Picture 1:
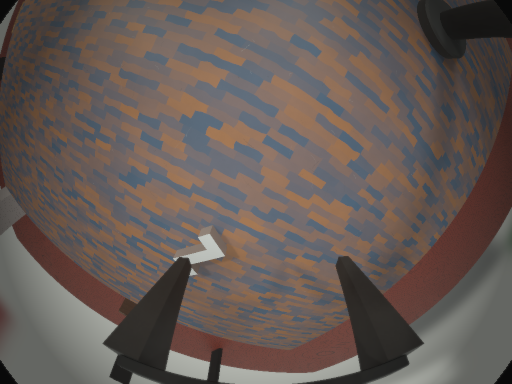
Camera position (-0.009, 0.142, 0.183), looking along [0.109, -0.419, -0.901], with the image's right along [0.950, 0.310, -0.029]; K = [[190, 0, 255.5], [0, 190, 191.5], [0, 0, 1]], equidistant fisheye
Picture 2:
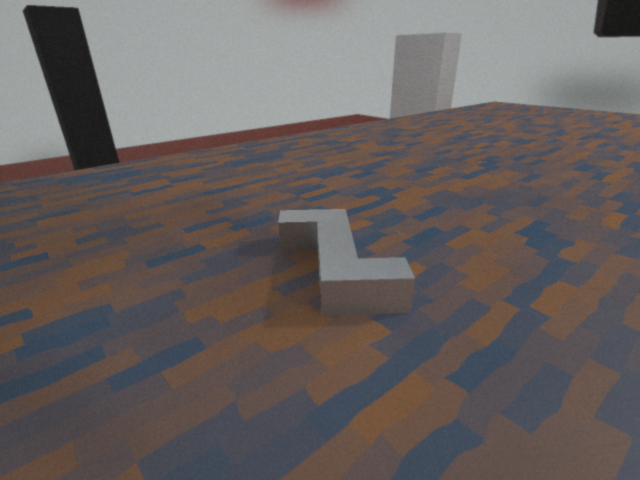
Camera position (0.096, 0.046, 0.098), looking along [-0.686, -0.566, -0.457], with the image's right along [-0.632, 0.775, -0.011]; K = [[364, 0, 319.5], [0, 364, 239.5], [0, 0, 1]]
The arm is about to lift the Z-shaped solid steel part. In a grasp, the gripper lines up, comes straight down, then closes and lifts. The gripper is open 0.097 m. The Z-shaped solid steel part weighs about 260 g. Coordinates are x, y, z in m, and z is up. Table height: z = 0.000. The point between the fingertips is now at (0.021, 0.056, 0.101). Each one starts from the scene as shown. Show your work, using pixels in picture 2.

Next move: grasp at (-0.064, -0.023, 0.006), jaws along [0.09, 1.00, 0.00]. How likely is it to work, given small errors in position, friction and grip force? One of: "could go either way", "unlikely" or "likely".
Open fingertips: (342, 222) and (508, 284)
Their height above the table: 0.006 m
Way in: clear.
The fingers overlap it by 0.011 m from their tips.
They only catch its edge, so the first finger pushes it aside.
Answer: unlikely

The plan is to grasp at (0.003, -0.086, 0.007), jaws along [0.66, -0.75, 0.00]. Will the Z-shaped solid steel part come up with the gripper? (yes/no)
Open fingertips: (133, 263) and (330, 258)
Their height above the table: 0.007 m
Way in: a finger hits the Z-shaped solid steel part at (329, 235).
Answer: no

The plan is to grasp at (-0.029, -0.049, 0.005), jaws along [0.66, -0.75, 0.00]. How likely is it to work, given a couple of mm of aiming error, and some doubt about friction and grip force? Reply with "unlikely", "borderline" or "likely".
Open fingertips: (234, 264) and (428, 258)
Their height above the table: 0.005 m
Way in: clear.
The fingers overlap it by 0.012 m from their tips.
Width at the pads: 0.016 m
Once gripped, the pads press on it head-on.
Weight: about 260 g
Center of mass: (335, 253), 0.002 m horizontally from the middle of where it's gripped
The pads can hold that.
Answer: likely
